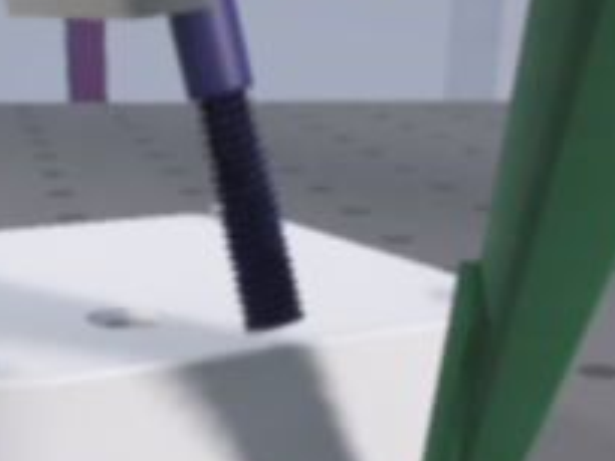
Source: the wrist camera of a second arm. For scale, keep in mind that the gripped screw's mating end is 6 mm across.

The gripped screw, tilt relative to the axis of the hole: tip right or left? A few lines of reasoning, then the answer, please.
Tip at (275, 324)
20 mm back along its center line: (220, 91)
If it were straight, that would be at (280, 84)
The difference has a component of 59.6 px left
At about 11.91 px/mm, that's 59.6 / 11.91 = 5.0 mm
Its top leans asin(5.0 / 20) = 14° that way, so its tip points right
=> Right

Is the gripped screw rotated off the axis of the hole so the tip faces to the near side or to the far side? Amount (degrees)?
5° to the near side

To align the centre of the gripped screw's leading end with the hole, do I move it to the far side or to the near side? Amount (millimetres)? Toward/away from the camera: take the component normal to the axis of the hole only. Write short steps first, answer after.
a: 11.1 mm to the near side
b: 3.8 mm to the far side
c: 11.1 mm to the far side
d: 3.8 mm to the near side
Tip at (275, 324), hole at (128, 317)
Gap along the axis ≈ 2.2 mm
Pushed straight in, it lands at (274, 349)
Its miss has a component of 30.4 px to the near side
Scale that way ≈ 2.74 px/mm
Offset = 30.4 / 2.74 = 11.1 mm
=> c

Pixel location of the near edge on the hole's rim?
(126, 326)

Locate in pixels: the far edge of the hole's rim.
(130, 309)

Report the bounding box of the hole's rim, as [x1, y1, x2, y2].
[93, 309, 162, 326]

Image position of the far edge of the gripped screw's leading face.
(274, 319)

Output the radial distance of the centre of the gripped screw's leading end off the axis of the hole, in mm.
17.8
